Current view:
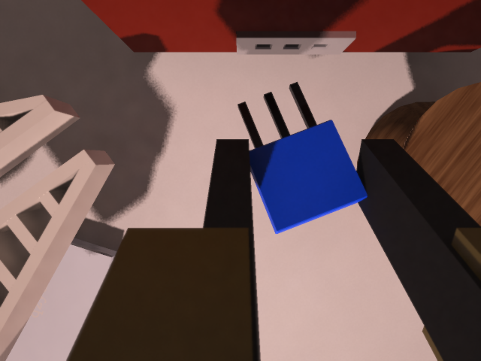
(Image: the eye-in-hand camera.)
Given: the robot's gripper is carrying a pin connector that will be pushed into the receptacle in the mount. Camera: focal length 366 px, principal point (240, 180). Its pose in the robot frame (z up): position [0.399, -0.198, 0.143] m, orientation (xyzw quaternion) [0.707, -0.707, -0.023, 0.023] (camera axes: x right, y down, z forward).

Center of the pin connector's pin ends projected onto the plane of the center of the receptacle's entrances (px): (267, 49)
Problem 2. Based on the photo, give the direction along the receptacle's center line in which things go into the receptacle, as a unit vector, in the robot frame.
[1.00, 0.00, 0.00]
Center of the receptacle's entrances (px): (292, 46)
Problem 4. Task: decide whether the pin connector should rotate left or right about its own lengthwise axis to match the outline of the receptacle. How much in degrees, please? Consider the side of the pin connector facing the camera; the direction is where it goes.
0.0°
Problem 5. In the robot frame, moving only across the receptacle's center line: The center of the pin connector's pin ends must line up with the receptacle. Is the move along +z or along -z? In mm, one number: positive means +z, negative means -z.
+2
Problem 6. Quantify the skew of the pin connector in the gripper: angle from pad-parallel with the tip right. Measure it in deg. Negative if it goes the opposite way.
-20.8
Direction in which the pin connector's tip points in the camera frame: [-0.36, -0.91, 0.22]
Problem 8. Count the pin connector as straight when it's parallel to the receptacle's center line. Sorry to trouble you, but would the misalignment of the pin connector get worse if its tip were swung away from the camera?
Yes
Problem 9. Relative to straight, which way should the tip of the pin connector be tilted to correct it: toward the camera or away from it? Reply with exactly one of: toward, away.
toward
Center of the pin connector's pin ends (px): (267, 94)
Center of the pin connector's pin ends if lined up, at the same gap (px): (291, 93)
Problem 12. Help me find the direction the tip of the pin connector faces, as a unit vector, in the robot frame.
[0.89, 0.36, -0.28]
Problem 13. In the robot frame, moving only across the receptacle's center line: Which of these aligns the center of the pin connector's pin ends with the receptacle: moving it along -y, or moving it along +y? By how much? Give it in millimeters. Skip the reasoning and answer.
7 mm -y
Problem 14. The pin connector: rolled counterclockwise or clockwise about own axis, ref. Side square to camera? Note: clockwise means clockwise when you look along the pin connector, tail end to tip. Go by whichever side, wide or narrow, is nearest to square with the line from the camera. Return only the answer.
Clockwise
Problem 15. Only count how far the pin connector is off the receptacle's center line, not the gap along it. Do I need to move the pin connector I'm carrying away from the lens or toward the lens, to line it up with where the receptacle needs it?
I need to move it toward the lens.
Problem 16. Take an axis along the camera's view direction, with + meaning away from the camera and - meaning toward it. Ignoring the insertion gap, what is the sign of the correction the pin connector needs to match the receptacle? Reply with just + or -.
-
